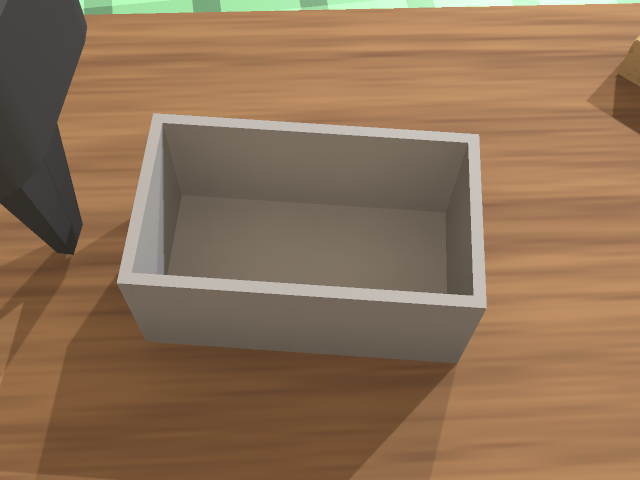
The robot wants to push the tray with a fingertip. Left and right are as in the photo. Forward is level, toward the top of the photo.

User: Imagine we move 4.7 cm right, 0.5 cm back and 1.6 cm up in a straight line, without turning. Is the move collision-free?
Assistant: No.
